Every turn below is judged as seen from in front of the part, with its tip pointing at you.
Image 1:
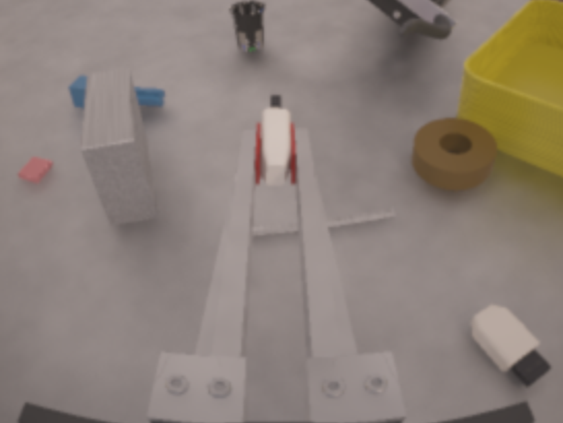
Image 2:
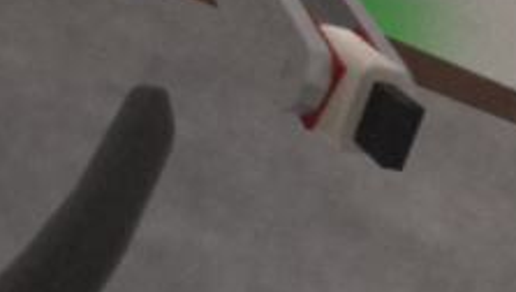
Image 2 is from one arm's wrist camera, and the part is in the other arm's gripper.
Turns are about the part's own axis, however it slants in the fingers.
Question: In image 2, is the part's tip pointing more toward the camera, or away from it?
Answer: toward
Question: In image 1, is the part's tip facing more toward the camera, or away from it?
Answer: away
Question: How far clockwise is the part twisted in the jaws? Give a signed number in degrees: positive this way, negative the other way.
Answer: -3.2
